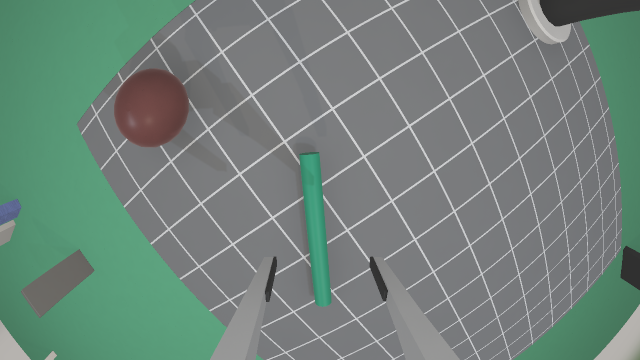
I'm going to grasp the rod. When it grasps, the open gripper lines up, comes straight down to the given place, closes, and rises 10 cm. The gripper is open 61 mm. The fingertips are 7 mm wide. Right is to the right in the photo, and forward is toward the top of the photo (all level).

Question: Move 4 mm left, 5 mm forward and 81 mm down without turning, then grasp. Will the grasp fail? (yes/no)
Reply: yes

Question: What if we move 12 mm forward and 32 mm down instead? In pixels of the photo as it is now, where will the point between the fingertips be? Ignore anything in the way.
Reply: (321, 226)

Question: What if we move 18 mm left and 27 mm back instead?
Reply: (297, 295)

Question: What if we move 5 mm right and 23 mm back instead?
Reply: (330, 290)

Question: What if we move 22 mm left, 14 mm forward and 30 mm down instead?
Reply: (292, 224)

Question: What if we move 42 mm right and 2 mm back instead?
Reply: (385, 261)

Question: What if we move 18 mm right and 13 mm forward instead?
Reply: (352, 244)

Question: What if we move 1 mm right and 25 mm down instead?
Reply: (323, 245)

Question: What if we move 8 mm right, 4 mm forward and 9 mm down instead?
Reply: (334, 250)
